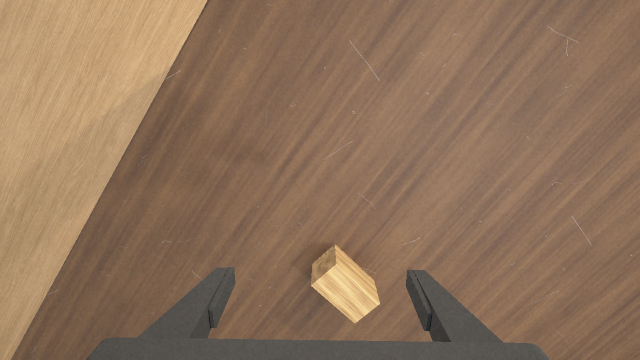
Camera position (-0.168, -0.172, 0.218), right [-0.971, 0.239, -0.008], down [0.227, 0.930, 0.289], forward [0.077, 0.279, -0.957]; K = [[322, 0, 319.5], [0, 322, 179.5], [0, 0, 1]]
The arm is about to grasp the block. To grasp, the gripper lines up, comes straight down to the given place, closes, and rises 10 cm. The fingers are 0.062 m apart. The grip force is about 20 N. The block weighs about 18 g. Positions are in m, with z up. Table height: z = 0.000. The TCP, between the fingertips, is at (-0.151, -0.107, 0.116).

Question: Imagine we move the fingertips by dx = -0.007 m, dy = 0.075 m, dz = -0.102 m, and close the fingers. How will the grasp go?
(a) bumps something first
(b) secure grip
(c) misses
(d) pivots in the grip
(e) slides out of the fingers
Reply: b
